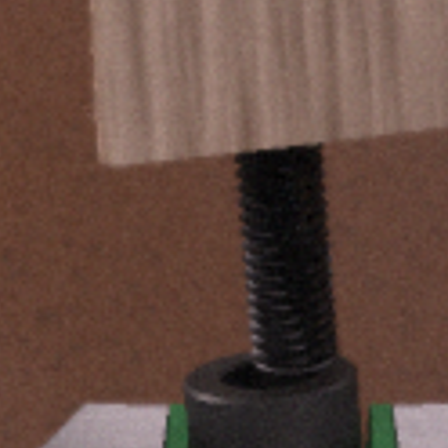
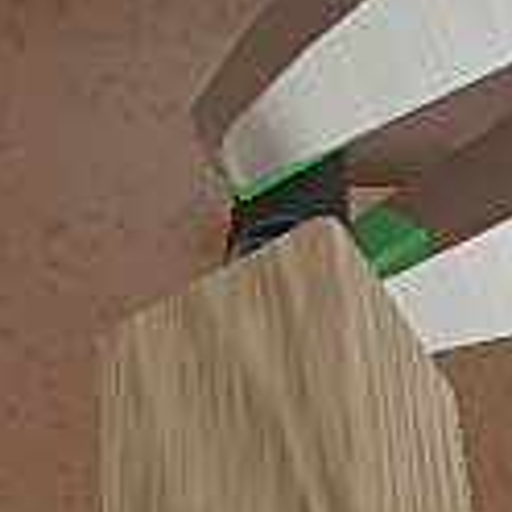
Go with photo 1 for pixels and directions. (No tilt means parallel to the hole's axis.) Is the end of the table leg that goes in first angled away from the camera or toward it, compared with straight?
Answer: away

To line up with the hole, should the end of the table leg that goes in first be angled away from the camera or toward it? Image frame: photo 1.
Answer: toward

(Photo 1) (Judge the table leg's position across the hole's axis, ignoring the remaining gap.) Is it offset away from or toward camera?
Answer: Away

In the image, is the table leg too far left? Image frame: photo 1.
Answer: No
